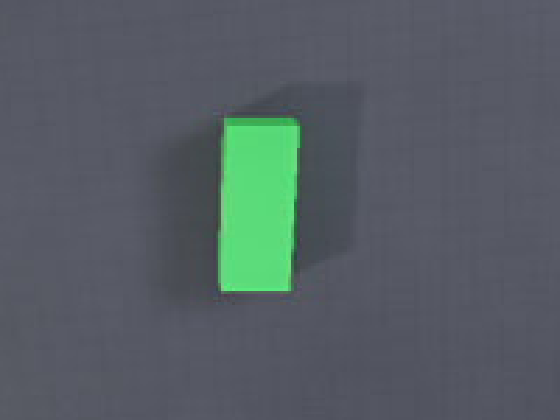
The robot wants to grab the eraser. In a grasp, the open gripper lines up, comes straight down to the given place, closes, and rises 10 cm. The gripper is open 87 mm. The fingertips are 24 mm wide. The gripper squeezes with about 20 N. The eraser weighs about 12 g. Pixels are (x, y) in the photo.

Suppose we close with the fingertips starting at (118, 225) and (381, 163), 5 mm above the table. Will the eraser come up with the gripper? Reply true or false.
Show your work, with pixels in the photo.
Way in: clear.
The fingers overlap it by 7 mm from their tips.
Width at the pads: 26 mm
Once gripped, the pads press on it head-on.
Weight: about 12 g
Center of mass: (257, 205), 4 mm horizontally from the middle of where it's gripped
The pads can hold that.
Answer: true
